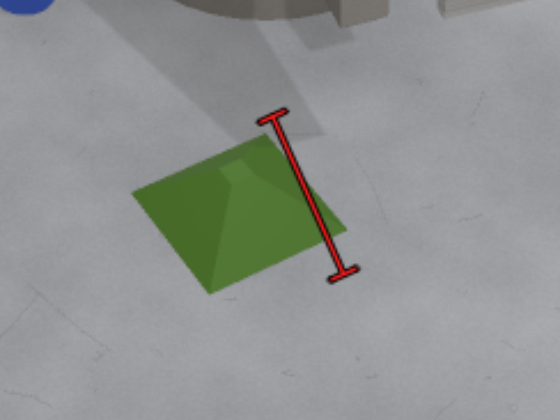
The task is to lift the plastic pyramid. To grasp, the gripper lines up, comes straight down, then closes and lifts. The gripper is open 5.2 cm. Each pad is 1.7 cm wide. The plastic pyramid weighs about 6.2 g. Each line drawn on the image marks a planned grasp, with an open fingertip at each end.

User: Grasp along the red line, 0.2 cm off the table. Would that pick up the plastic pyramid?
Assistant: No.
